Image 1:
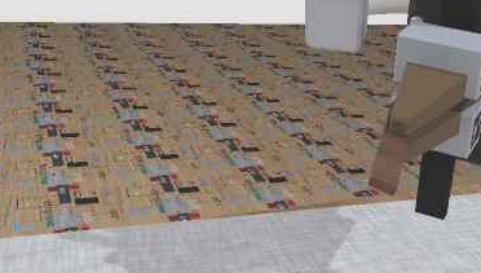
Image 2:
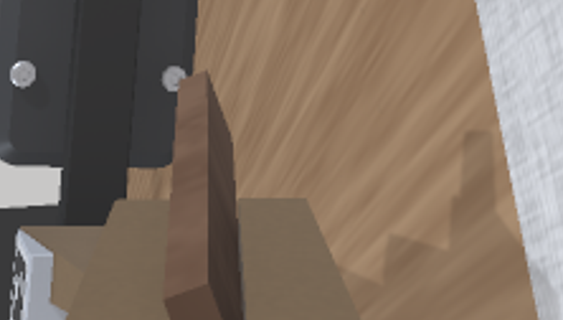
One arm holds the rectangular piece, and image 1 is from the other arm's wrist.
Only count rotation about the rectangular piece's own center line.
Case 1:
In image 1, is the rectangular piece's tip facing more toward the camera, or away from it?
Toward
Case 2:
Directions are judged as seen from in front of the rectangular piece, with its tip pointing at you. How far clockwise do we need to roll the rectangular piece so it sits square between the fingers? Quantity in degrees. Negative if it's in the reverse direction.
-19
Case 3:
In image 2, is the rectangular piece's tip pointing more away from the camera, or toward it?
Away
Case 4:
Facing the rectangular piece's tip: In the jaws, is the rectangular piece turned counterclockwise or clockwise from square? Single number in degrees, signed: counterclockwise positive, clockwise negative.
-19
